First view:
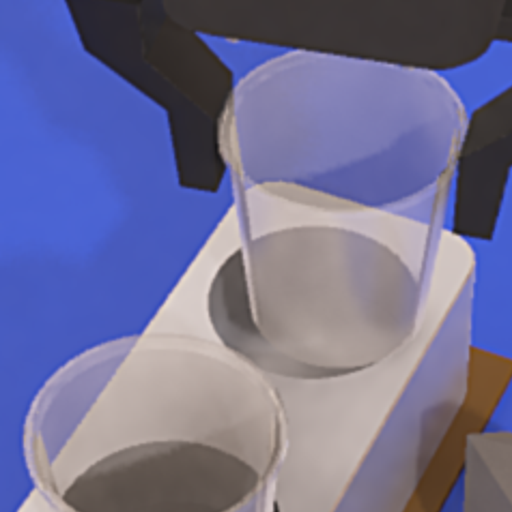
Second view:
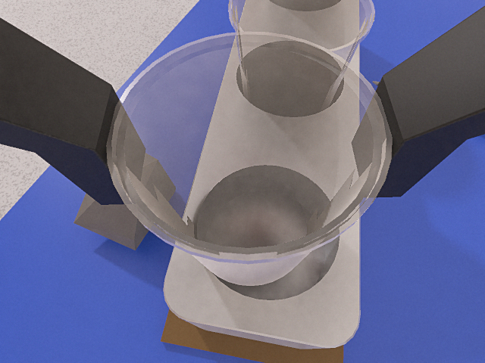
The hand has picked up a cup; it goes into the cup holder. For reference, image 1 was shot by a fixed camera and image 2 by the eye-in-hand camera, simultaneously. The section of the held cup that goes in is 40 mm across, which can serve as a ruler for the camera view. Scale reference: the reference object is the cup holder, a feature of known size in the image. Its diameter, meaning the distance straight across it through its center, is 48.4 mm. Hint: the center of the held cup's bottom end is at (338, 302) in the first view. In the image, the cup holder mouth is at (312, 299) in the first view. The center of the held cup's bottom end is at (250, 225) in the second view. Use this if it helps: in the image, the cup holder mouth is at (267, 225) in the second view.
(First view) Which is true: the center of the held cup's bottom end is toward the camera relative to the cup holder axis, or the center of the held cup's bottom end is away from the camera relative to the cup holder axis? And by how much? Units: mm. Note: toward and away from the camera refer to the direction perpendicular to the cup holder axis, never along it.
Toward, 1 mm
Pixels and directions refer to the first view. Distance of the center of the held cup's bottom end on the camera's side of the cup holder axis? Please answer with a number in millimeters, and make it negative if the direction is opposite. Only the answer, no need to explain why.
1
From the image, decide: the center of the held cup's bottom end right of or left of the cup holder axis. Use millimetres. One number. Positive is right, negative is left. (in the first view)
6
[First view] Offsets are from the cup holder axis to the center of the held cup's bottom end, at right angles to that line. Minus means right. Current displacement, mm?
-6 mm
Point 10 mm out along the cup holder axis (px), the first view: (312, 269)
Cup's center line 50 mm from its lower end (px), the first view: (342, 140)
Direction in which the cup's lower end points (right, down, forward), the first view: [0.04, 0.66, 0.75]
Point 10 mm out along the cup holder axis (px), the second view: (269, 213)
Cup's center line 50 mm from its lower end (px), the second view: (247, 135)
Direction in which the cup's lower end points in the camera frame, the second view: [0.03, 0.48, 0.88]
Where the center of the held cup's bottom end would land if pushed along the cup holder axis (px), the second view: (250, 225)
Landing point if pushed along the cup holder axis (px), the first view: (338, 304)
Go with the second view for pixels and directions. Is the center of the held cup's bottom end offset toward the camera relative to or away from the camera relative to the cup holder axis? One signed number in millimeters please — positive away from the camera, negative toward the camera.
-1
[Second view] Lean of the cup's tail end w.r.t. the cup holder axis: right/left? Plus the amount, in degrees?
Left, 1°
